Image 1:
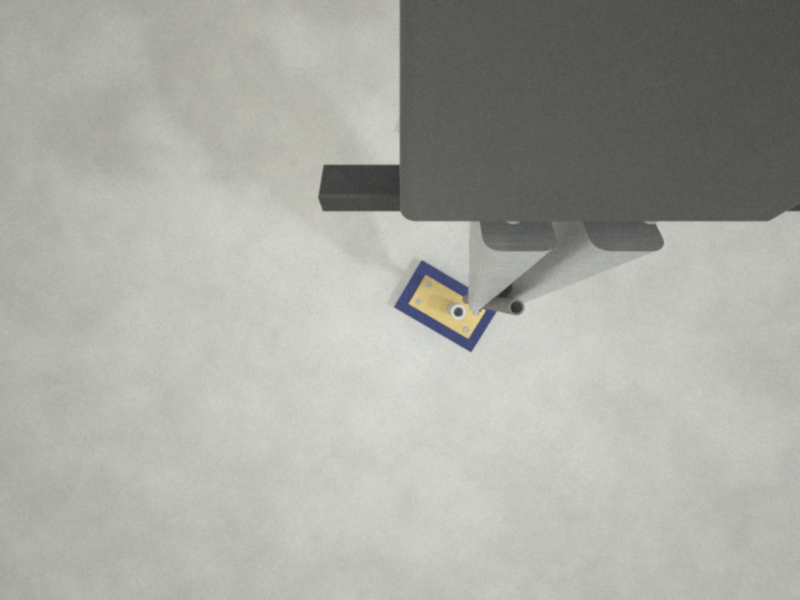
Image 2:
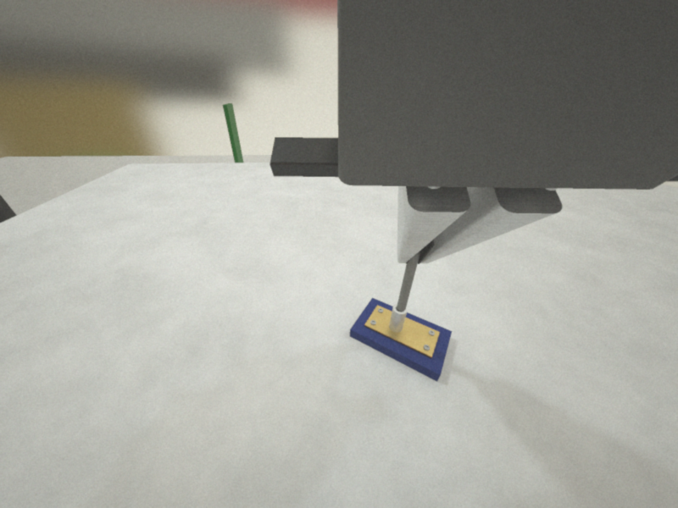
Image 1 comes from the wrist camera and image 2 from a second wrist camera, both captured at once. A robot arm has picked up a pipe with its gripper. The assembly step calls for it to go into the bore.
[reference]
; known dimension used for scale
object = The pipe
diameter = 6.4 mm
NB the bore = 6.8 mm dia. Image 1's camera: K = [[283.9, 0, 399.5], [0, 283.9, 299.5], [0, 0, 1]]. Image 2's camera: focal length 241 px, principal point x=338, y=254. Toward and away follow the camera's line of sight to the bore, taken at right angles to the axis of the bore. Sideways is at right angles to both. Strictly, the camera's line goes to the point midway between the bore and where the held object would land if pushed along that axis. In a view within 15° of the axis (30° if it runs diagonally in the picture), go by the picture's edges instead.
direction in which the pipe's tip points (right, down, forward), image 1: [0.00, -0.04, 1.00]
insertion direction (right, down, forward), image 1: [0.02, -0.08, 1.00]
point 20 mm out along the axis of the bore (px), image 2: x=404, y=289

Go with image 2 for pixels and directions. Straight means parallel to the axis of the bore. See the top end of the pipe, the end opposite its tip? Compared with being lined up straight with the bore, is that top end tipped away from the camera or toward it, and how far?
Toward the camera, 3 degrees.
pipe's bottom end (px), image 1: x=466, y=299
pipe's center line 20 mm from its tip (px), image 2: x=406, y=287
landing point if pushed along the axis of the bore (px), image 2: x=398, y=318

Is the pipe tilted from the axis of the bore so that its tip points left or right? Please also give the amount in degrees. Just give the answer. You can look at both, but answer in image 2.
0°
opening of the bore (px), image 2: x=400, y=308
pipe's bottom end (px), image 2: x=401, y=307

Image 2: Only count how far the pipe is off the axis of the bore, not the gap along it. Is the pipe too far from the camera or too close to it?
Too close to the camera, by 10.6 mm.
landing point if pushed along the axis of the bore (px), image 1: x=463, y=297
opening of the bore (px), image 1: x=458, y=312
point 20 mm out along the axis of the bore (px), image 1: x=464, y=315
